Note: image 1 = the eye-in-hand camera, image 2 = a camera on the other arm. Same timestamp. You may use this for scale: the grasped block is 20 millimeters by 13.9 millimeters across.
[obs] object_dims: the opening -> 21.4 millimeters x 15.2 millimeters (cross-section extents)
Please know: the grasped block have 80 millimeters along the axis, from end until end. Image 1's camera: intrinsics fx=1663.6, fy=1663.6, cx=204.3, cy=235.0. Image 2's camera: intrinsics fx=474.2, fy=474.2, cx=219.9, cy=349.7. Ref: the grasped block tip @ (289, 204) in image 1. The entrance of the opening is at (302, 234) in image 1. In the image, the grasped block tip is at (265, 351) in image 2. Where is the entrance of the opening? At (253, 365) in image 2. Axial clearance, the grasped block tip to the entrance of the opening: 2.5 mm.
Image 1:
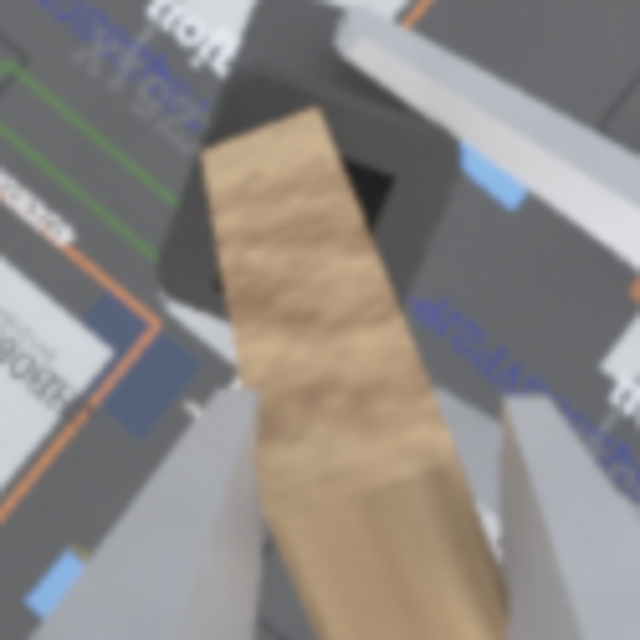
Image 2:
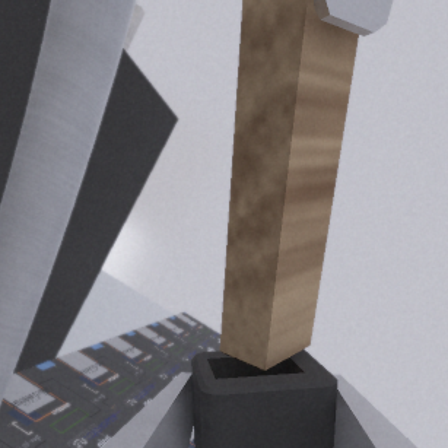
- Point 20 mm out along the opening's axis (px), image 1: (291, 301)
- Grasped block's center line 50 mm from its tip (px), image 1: (347, 400)
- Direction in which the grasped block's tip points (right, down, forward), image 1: [-0.05, -0.36, 0.93]
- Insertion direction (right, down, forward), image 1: [0.11, -0.36, 0.93]
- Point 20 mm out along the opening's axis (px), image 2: (253, 285)
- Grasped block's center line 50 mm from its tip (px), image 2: (290, 135)
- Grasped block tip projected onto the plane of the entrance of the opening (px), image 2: (265, 360)
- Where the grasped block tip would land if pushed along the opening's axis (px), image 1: (290, 197)
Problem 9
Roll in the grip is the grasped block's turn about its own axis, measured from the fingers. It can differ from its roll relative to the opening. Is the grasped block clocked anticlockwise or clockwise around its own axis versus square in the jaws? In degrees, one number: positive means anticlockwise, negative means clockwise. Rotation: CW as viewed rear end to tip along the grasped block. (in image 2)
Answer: 20
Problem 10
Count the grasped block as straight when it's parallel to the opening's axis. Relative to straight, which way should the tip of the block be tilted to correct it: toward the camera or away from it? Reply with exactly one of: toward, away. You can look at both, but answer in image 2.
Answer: toward
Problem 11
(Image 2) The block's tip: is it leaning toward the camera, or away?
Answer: away
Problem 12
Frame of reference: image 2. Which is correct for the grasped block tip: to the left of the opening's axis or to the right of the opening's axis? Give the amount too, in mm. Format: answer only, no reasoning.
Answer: Right, 3.0 mm
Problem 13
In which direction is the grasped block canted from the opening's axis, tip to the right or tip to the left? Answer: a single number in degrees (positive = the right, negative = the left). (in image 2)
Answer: -5
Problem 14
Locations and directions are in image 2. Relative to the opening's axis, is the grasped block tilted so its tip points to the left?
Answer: Yes
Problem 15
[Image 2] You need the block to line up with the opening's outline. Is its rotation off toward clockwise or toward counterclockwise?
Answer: It's off toward counterclockwise.
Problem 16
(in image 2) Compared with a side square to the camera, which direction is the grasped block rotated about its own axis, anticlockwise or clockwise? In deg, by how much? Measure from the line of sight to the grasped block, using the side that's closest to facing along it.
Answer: Clockwise, 33°
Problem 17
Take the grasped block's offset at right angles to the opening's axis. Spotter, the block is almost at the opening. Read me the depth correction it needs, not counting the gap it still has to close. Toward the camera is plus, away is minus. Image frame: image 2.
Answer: +3.7 mm
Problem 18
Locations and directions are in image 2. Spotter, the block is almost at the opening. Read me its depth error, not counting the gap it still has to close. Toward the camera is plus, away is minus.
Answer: -3.7 mm
